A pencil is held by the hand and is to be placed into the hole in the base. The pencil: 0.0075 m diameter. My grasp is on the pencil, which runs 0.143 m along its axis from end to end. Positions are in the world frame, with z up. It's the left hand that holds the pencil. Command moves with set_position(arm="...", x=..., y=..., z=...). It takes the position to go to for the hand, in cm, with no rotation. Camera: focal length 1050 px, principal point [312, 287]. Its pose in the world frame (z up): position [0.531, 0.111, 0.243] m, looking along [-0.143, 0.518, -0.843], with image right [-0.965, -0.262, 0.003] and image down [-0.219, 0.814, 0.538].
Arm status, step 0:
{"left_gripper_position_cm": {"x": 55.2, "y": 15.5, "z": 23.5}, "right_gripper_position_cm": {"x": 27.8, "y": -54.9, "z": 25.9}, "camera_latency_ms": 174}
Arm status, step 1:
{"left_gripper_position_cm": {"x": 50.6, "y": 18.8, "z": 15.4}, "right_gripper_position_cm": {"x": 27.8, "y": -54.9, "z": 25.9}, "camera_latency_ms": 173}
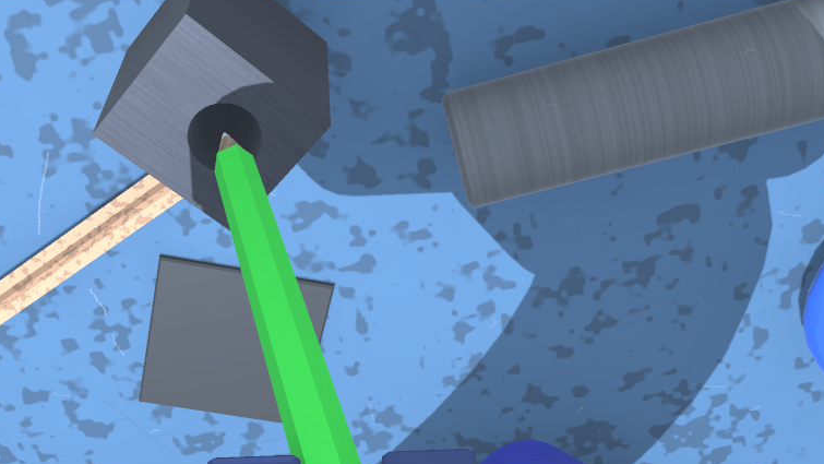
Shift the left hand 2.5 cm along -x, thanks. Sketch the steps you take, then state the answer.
Now at {"x": 50.6, "y": 18.8, "z": 15.4}
Move by {"x": -2.5, "y": 0.0, "z": 0.0}
x: 50.6 - 2.5 = 48.1
y: 18.8 + 0.0 = 18.8
z: 15.4 + 0.0 = 15.4
Final answer: set_position(arm="left", x=48.1, y=18.8, z=15.4)
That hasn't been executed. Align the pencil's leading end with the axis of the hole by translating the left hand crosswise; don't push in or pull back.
set_position(arm="left", x=50.5, y=19.3, z=15.4)
